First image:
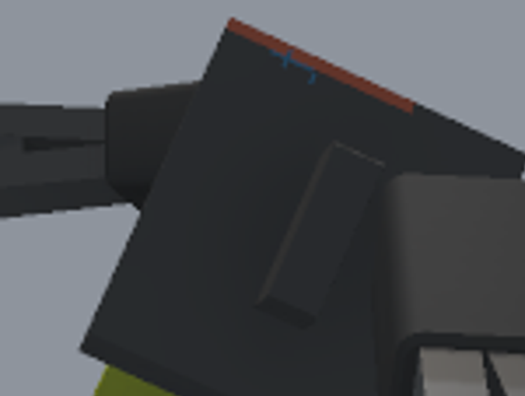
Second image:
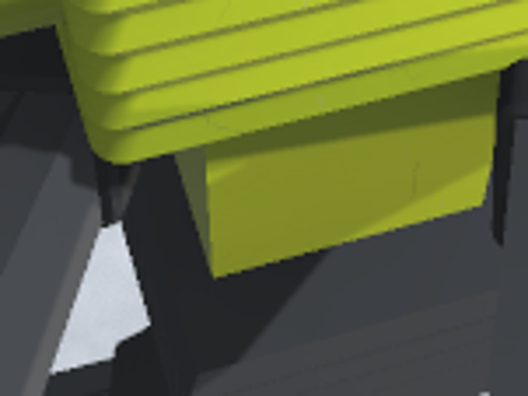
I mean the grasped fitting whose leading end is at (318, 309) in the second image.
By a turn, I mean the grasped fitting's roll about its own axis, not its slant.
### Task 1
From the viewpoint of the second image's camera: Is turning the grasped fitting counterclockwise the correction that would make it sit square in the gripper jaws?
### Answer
no
